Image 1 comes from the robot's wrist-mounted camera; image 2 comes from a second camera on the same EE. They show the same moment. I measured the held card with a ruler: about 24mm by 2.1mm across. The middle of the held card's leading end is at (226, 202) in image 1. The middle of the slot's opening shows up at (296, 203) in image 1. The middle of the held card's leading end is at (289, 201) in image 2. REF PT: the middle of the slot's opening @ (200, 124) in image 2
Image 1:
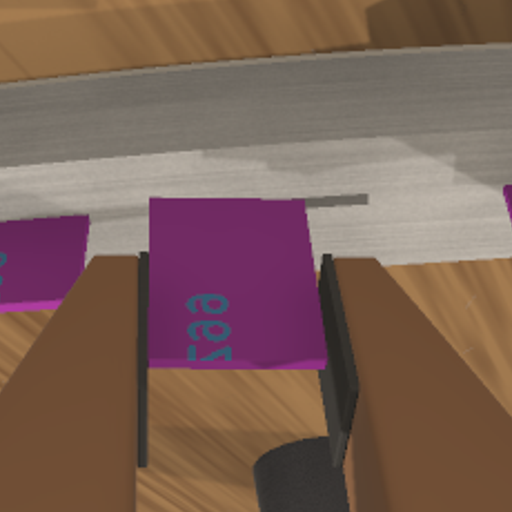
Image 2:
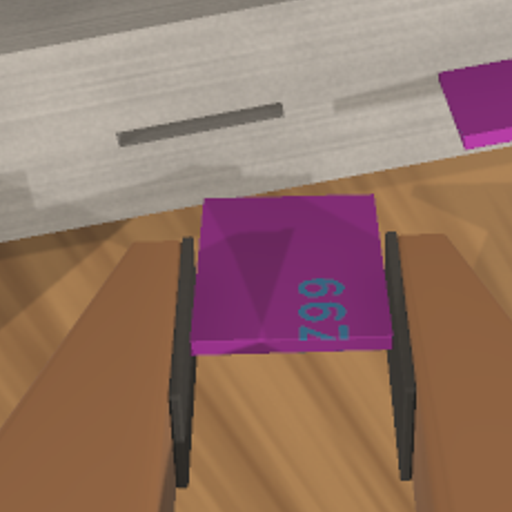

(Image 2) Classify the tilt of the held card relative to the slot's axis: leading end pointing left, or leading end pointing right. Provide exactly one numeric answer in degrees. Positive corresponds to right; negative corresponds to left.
3
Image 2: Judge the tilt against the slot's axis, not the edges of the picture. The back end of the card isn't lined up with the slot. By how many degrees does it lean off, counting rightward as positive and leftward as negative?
-3°
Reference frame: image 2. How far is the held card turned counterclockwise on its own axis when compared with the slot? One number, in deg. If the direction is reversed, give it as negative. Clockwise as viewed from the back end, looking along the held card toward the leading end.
-9
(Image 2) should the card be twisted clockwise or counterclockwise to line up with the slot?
counterclockwise
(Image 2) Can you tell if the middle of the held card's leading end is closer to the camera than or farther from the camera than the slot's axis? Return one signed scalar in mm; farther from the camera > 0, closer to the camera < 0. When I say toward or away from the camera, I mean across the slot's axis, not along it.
8.2
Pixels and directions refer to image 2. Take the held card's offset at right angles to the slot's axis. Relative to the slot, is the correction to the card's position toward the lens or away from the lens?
Toward the lens
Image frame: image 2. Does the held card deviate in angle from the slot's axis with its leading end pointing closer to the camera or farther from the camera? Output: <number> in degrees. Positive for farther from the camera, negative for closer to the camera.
0
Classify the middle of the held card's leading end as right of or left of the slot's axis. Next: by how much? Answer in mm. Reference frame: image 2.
12.1 mm right
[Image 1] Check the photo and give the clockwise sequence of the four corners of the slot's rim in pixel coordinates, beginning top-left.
(223, 203), (368, 193), (368, 204), (224, 214)
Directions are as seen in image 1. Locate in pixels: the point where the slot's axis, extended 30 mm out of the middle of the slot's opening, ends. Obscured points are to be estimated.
(306, 343)
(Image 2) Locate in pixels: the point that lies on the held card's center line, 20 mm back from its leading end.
(290, 286)
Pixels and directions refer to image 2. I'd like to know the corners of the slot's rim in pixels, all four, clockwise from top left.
(115, 133), (281, 101), (284, 116), (119, 147)
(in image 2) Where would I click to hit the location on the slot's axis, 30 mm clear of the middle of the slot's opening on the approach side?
(198, 239)
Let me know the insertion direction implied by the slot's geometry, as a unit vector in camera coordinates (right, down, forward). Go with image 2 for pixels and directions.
[-0.09, -0.40, 0.91]
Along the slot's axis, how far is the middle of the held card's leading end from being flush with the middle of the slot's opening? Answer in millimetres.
9.2 mm
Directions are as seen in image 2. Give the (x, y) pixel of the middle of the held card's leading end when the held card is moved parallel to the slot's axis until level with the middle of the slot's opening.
(285, 169)
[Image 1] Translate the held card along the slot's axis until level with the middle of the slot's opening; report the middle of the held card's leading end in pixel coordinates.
(226, 163)
